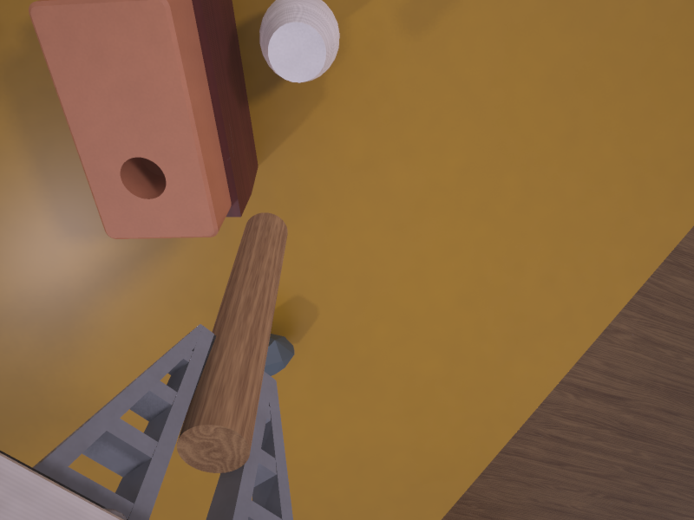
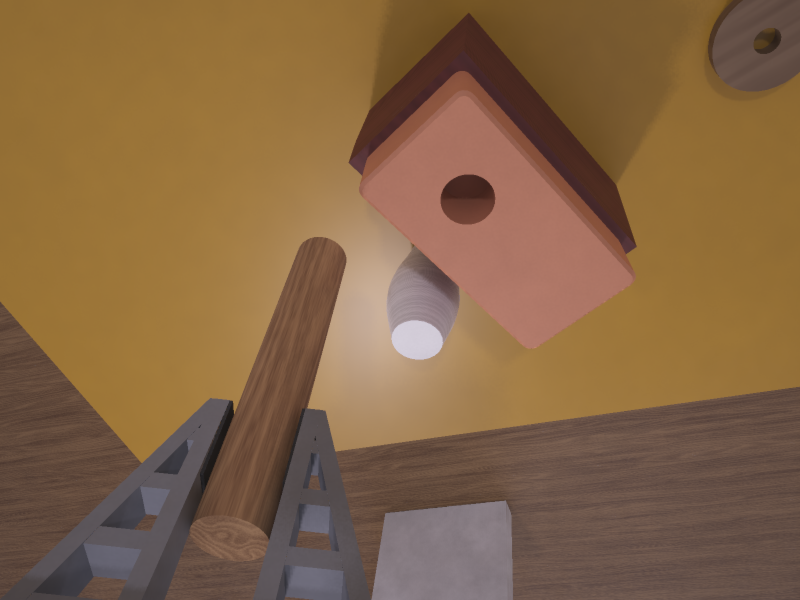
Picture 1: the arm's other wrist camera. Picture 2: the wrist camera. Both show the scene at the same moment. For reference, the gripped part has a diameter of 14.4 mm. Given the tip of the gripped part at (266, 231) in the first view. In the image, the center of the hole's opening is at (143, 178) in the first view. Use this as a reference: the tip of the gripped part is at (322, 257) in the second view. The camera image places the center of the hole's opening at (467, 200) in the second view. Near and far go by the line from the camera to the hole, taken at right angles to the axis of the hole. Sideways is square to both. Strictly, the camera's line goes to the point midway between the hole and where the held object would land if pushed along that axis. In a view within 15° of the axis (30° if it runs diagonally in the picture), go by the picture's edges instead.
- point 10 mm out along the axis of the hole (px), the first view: (131, 191)
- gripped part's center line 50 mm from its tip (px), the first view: (244, 323)
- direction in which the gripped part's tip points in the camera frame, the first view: [-0.01, -0.52, 0.85]
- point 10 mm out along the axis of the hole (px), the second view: (469, 215)
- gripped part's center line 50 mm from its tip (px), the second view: (282, 378)
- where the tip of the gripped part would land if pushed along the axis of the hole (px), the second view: (325, 246)
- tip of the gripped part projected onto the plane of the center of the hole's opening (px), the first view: (269, 221)
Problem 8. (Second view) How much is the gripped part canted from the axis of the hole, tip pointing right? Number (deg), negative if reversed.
1
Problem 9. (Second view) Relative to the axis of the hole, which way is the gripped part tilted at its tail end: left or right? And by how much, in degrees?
left, 1°
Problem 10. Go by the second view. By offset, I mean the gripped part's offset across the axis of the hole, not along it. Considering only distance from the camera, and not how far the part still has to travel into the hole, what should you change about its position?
Move it closer to the camera
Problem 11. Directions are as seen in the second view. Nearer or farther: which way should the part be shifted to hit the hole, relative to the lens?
Nearer
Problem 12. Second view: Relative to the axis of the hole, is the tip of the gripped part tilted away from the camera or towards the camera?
towards
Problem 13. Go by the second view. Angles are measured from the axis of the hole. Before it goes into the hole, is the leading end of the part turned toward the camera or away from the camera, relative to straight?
toward
